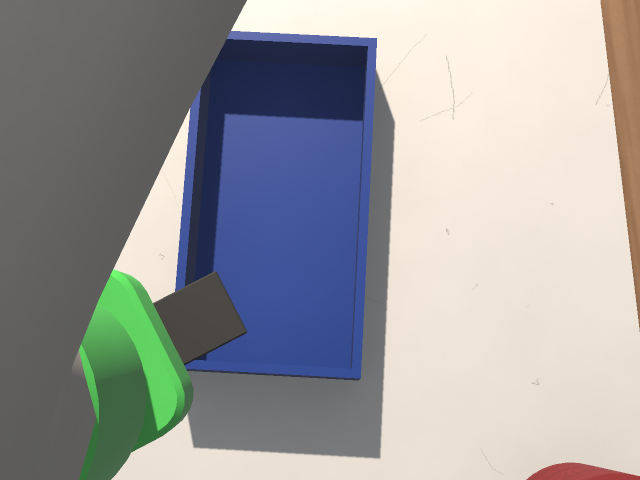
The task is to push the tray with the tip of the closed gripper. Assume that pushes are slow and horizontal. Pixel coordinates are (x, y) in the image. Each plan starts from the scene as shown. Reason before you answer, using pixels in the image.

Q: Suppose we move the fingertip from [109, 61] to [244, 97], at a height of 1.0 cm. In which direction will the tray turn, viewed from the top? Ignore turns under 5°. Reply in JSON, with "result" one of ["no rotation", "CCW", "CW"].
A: Center of mass: [278, 207]
Looking along the push, its line passes 4.7 cm left of the center of mass.
Pushing on the left turns it clockwise.
Answer: {"result": "CW"}

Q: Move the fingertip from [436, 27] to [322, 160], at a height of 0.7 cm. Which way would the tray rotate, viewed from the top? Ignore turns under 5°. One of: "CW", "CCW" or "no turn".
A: Center of mass: [278, 207]
Looking along the push, its line passes 0.1 cm left of the center of mass.
The fingertip meets that side 54° from head-on, so it slides along it, and the force ends up right of the center of mass.
That turns it counterclockwise.
Answer: CCW
